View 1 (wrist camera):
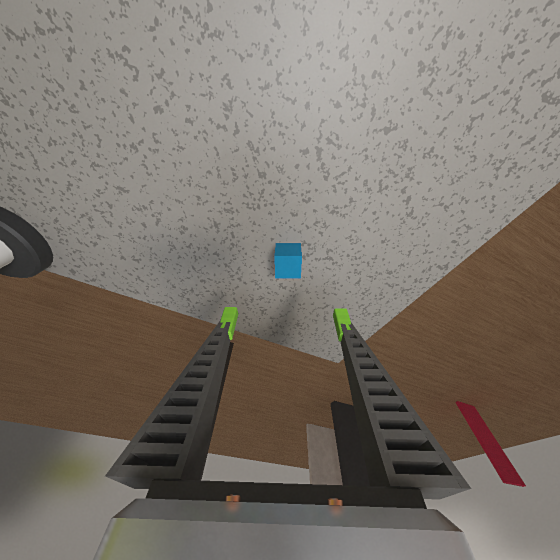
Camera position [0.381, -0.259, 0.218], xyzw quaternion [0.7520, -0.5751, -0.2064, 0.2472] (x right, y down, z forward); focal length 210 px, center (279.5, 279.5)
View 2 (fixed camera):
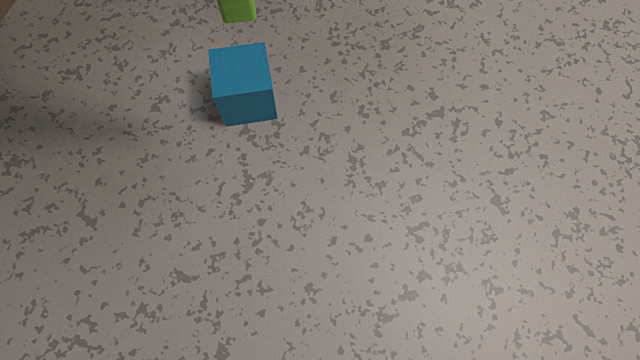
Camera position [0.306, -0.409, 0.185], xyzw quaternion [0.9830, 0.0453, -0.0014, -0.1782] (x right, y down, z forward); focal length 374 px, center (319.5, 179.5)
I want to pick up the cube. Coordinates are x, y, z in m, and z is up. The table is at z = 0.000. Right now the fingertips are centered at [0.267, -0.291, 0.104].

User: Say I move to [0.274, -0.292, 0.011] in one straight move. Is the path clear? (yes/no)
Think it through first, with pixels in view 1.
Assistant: Path of the gripper's tip: [285, 311] to [288, 246]
Height above the table: 0.104 m to 0.011 m
Nothing is in the way.
Answer: yes
